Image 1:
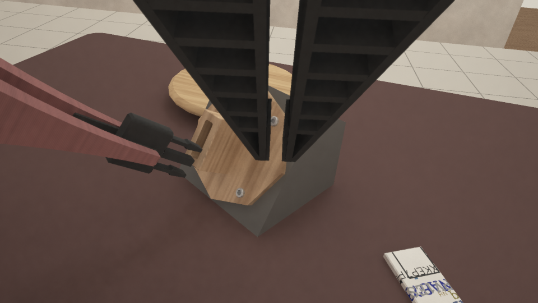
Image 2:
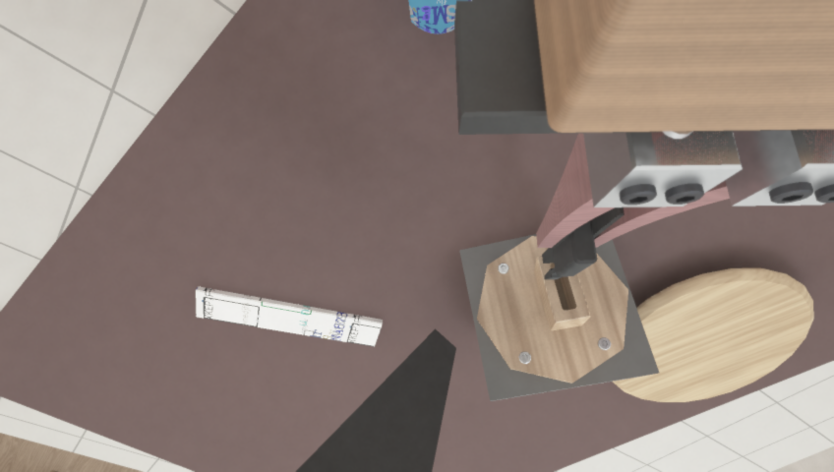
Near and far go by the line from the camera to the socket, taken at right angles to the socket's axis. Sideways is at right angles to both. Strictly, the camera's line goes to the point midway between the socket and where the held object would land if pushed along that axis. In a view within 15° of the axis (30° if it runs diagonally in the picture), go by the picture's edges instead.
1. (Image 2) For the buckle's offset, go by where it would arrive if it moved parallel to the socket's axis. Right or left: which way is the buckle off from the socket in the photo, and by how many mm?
Left, 9.7 mm
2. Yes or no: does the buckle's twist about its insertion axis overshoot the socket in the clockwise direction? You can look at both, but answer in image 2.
Yes
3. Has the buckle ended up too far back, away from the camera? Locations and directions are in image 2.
Yes
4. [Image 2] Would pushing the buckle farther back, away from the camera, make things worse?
Yes
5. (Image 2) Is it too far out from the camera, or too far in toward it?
Too far out from the camera, 7.7 mm.
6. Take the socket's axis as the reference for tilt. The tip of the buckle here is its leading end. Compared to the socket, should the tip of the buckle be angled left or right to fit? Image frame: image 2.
Right.
